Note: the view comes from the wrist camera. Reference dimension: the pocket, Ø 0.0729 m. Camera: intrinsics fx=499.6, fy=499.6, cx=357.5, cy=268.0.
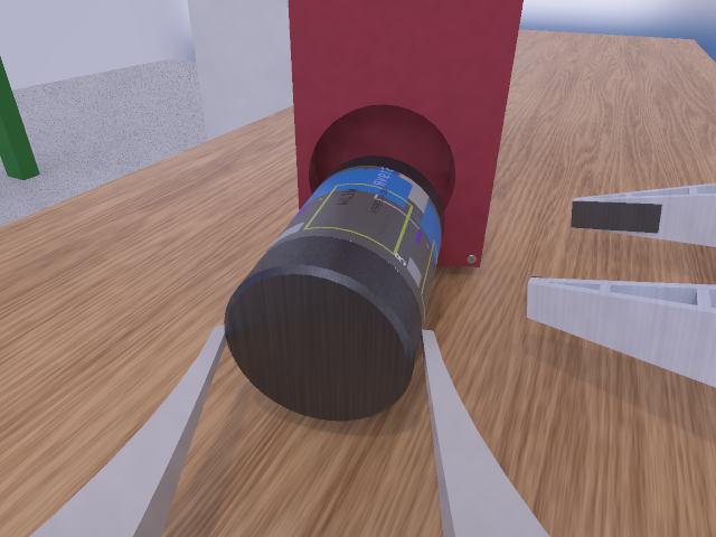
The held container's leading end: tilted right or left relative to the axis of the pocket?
right
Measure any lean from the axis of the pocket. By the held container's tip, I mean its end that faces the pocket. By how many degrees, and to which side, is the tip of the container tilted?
11° to the right
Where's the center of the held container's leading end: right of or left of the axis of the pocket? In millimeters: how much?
left, 1.0 mm
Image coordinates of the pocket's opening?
[381, 179]
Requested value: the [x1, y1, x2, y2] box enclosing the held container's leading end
[320, 158, 440, 270]
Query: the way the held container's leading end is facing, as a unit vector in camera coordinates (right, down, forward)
[0.24, -0.51, 0.83]
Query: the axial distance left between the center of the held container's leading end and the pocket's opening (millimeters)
12.2 mm
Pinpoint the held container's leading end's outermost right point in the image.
[440, 224]
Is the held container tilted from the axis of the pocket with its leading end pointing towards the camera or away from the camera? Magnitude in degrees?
0°
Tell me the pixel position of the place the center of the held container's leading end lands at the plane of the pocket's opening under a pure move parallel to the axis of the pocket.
[379, 207]
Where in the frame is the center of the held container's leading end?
[378, 217]
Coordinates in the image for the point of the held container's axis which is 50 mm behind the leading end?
[354, 269]
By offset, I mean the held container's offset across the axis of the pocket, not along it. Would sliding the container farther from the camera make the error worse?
Yes
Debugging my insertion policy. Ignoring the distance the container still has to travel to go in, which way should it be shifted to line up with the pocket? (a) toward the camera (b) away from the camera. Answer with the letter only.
a
